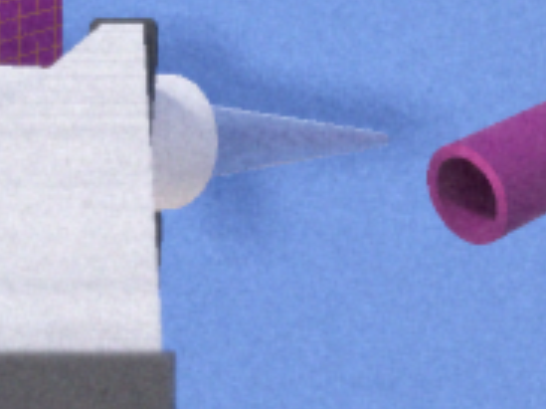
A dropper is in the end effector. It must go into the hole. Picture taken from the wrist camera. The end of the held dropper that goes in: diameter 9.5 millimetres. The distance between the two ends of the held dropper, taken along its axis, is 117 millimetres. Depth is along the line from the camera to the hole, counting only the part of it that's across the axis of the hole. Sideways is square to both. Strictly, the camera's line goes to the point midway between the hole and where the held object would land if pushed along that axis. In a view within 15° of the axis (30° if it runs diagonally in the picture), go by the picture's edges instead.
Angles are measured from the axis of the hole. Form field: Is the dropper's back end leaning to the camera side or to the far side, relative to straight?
The back end leans 18° to the camera side.

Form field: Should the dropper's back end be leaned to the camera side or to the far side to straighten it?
The back end should be leaned 18° to the far side.

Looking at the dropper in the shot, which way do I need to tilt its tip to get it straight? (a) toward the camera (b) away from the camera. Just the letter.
a

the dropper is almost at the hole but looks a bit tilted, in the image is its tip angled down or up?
its tip is angled down.

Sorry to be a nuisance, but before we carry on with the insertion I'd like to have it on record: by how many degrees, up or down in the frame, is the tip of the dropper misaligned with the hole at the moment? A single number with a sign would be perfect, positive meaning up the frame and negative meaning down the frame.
-11°

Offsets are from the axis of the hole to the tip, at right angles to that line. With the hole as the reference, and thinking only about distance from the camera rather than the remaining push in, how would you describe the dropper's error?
Further from the camera than the target

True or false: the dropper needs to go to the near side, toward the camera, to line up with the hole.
True

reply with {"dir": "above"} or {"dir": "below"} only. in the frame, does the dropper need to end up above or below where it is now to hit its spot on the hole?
{"dir": "below"}
